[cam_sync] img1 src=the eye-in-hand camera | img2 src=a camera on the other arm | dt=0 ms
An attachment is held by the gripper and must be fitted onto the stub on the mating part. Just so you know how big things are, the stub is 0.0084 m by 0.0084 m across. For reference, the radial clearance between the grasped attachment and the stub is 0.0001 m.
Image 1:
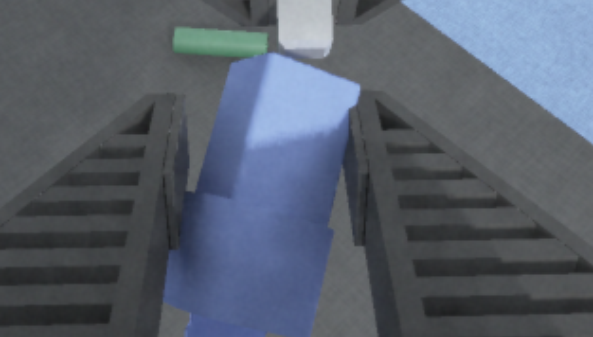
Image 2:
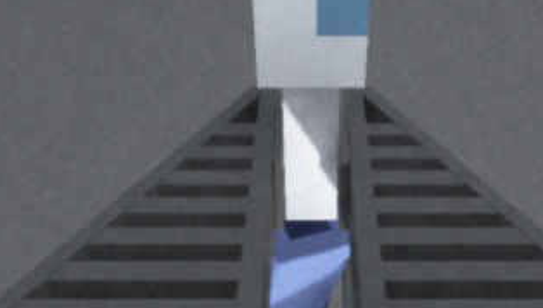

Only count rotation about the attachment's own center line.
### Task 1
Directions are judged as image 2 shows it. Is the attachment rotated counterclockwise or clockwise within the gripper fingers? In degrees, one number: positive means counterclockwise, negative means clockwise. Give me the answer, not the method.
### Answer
+25.8
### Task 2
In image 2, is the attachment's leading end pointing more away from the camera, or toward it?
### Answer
toward
